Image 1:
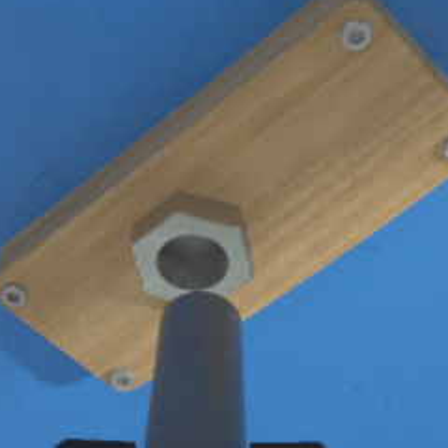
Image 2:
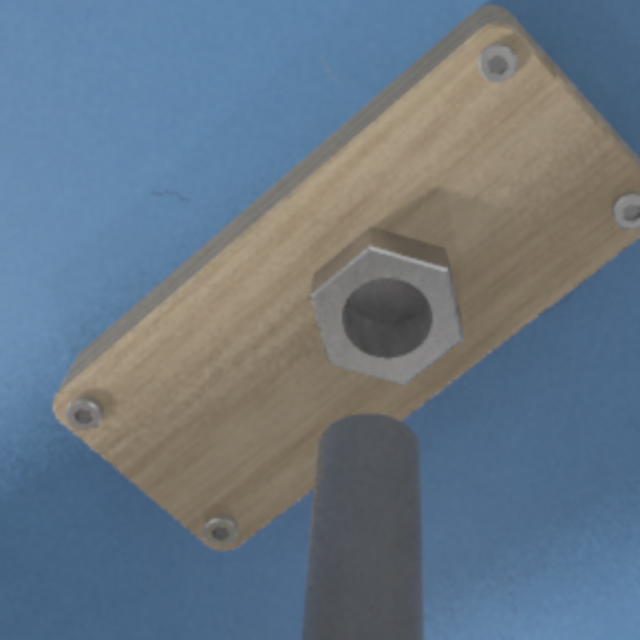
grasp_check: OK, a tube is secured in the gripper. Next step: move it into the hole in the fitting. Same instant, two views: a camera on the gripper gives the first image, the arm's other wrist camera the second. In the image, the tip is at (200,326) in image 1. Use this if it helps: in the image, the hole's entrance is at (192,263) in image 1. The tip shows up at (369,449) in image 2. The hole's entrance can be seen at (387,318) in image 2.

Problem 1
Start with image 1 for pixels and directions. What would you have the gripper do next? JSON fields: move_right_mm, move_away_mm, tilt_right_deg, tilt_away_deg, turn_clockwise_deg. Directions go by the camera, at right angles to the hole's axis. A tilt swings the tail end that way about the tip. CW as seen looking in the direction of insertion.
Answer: {"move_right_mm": -2.0, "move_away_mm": 5.9, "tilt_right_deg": 1, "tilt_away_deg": 12, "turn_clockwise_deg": 0}
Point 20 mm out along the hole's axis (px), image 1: (189,331)
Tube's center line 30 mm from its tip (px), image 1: (196,430)
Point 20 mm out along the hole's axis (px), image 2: (385,392)
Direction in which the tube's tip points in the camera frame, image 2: [0.00, -0.50, 0.86]
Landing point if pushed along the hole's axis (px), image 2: (373,351)
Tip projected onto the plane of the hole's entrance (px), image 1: (203,240)
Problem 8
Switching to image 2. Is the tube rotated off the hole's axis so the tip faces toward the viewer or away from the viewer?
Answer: Toward
